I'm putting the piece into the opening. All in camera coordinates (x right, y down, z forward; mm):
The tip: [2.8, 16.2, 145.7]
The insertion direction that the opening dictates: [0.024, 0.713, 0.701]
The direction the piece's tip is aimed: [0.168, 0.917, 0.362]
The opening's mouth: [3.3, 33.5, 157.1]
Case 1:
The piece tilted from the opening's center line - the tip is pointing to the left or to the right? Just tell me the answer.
Right
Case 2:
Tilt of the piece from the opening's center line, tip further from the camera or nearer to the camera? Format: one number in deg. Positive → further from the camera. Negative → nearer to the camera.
-23
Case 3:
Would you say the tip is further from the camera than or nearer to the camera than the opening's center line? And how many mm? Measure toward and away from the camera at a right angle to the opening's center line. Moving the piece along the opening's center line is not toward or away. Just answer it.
4.0 mm further
